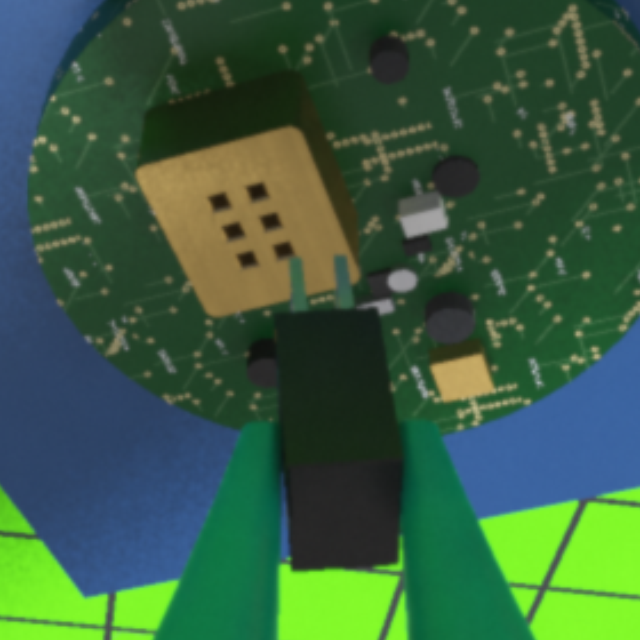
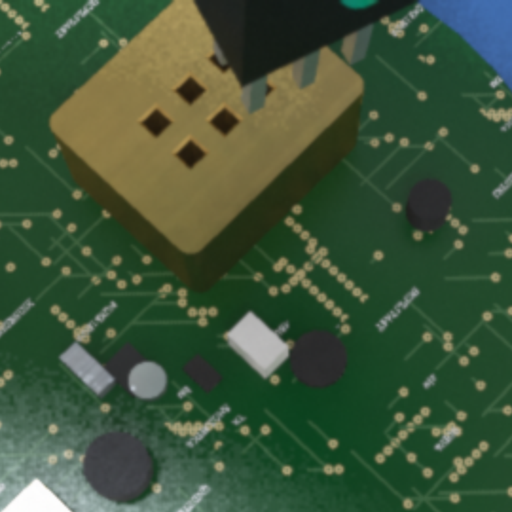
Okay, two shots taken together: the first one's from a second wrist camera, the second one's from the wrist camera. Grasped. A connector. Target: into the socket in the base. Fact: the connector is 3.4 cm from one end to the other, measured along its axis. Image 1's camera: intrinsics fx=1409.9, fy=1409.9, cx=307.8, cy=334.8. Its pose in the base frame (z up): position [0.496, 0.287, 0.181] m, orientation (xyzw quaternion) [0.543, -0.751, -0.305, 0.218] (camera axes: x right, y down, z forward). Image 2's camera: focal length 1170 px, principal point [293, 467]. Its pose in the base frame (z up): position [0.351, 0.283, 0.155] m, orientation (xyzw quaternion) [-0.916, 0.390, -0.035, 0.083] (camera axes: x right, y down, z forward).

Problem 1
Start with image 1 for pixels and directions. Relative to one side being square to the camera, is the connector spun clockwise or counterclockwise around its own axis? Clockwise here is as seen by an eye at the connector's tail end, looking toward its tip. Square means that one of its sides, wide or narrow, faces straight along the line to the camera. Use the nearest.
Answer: Clockwise

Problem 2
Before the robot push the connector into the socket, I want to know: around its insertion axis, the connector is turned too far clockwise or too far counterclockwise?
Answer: Too far clockwise

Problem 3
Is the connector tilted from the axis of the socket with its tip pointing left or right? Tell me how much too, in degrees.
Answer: 4° left

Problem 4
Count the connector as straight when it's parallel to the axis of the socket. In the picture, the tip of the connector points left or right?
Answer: left

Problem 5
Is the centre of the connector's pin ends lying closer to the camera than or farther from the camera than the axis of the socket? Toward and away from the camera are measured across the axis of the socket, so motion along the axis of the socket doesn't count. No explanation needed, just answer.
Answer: Closer

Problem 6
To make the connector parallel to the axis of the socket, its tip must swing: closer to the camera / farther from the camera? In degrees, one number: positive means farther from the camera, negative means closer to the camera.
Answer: -2
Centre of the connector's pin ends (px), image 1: [318, 295]
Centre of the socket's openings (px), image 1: [251, 227]
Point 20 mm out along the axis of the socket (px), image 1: [245, 335]
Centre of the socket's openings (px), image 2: [207, 103]
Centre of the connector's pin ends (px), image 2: [289, 54]
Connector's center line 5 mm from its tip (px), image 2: [293, 26]
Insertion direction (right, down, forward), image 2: [0.00, 0.18, 0.98]
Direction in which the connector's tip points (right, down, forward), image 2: [-0.06, 0.13, 0.99]
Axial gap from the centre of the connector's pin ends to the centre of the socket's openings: 18.7 mm
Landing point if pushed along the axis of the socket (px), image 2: [290, 148]
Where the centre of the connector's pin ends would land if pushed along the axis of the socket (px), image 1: [318, 194]

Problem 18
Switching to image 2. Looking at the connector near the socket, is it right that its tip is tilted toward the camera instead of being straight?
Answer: No

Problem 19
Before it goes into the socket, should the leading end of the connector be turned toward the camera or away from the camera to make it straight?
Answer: toward
